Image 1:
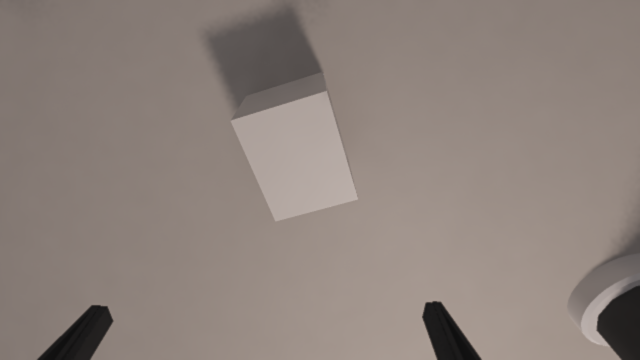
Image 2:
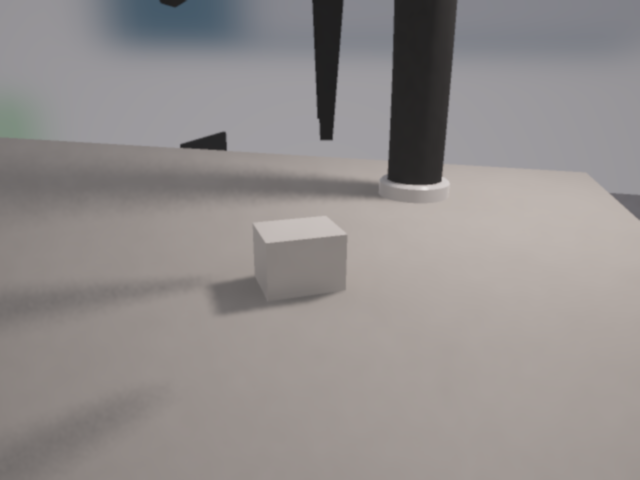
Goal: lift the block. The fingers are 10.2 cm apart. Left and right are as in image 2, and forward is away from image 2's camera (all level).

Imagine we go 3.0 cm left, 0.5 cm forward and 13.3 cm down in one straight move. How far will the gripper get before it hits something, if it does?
About 12.4 cm
